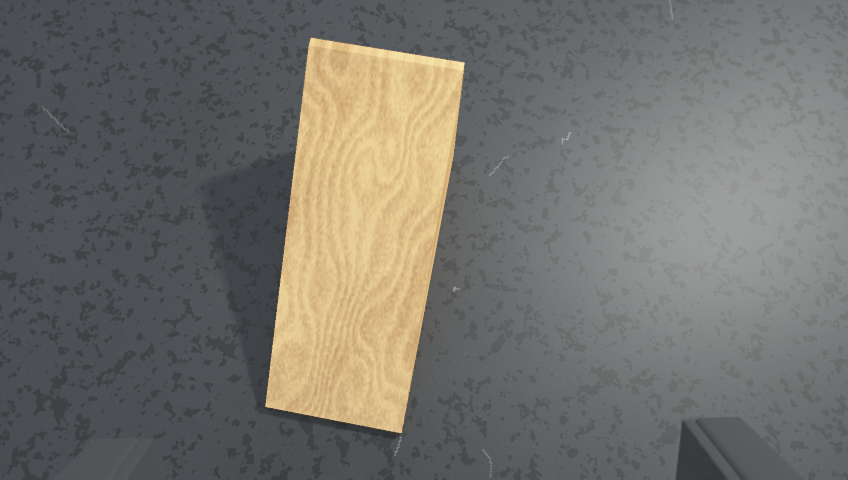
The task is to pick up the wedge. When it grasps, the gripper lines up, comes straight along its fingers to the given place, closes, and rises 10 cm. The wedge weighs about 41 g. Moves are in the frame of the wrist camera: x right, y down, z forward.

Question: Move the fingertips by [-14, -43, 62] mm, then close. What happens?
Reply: It's held firmly, and lifts cleanly.

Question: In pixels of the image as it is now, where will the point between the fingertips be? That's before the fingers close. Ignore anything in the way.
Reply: [367, 217]

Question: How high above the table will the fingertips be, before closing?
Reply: 12 mm
